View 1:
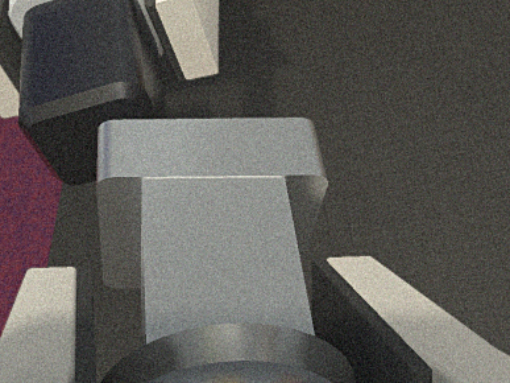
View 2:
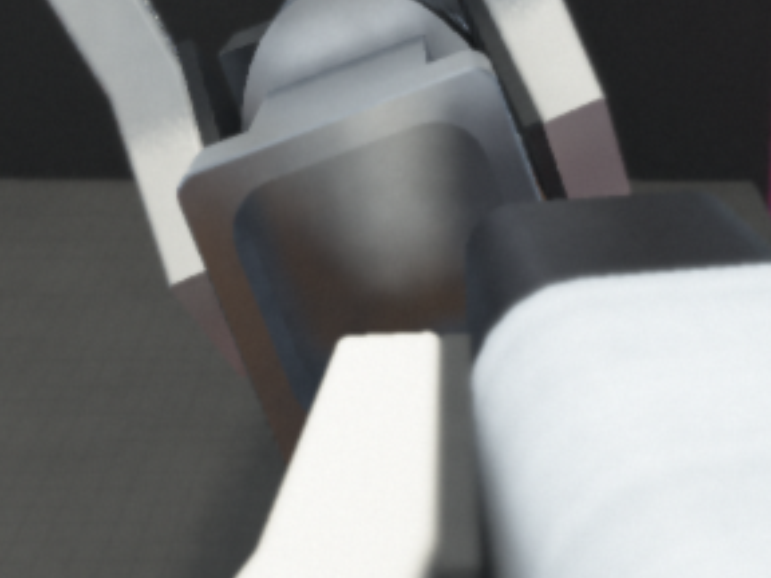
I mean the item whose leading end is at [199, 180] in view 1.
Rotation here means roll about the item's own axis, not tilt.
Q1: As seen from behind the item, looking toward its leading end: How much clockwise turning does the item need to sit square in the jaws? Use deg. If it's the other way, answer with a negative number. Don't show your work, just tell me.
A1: +2.2
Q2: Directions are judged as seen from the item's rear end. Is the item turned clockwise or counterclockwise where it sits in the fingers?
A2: counterclockwise
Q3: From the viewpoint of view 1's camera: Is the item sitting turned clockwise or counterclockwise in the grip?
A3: counterclockwise
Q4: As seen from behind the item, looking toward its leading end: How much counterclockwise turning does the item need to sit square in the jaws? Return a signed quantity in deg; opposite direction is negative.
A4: -2.2
